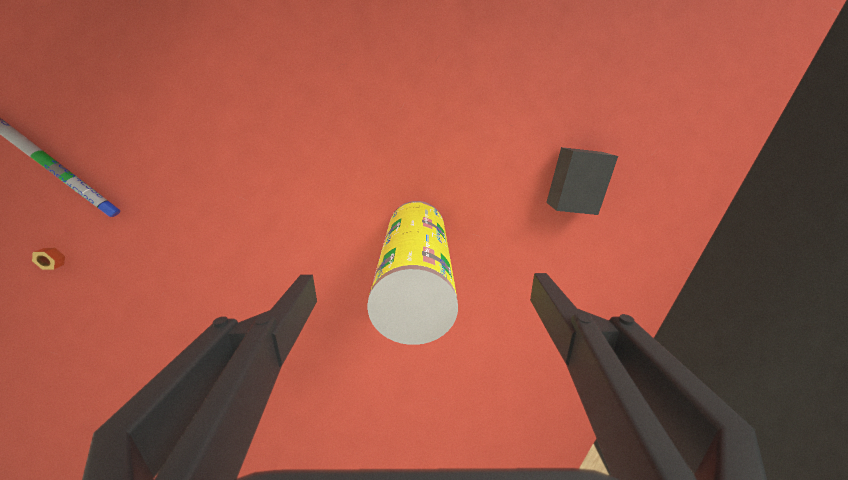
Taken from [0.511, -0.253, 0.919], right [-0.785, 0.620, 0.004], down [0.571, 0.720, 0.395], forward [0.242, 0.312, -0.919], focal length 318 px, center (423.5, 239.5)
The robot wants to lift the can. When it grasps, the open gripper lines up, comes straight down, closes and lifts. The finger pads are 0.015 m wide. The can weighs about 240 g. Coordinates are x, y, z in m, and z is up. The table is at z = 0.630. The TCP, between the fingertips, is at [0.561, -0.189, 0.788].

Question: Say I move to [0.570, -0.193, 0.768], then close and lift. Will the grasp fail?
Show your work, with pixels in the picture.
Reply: Open fingertips: [310, 272] and [502, 271]
Their height above the table: 0.138 m
Way in: clear.
Between the pads: nothing. They close 0.004 m short of it.
Answer: Yes
